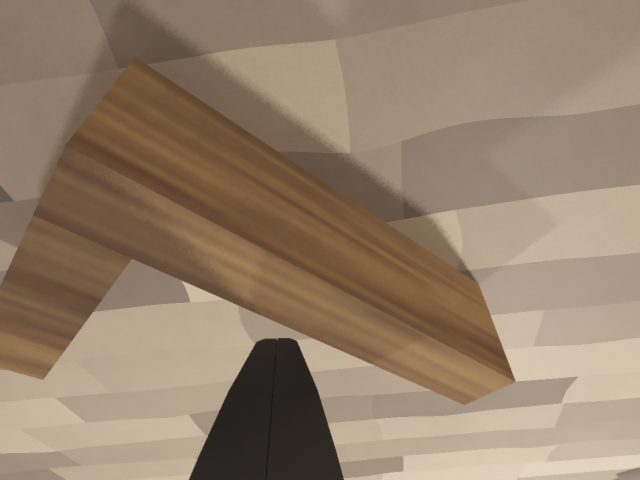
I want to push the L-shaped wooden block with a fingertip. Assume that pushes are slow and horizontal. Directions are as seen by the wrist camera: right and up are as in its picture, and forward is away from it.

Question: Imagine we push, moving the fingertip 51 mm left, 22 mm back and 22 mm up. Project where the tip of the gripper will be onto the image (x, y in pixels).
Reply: (16, 263)

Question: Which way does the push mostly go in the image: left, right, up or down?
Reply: left

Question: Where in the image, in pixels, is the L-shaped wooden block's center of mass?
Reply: (245, 259)

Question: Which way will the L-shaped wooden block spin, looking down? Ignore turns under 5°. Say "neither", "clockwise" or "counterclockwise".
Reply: clockwise
